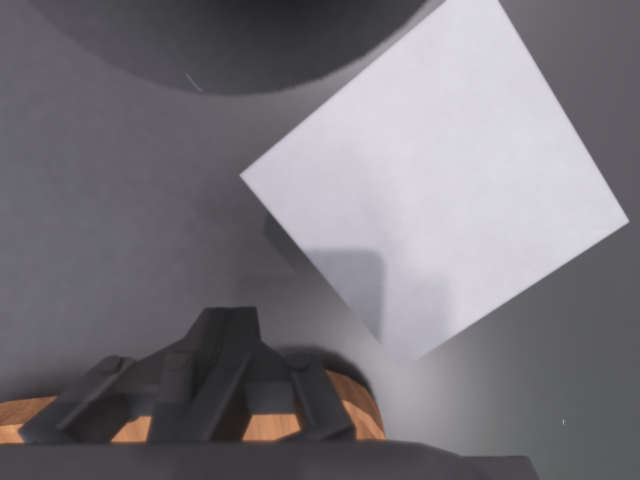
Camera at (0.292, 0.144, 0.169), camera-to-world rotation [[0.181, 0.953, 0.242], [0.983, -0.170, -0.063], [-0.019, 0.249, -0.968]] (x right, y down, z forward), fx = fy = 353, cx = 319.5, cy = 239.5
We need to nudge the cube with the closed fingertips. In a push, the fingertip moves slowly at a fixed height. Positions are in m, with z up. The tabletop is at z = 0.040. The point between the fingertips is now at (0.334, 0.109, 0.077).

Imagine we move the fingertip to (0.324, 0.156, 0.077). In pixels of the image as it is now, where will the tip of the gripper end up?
(393, 262)

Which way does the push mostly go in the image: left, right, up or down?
right

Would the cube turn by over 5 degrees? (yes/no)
yes

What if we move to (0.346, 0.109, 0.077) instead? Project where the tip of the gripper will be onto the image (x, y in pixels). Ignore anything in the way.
(242, 358)

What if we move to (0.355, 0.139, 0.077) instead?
(348, 370)
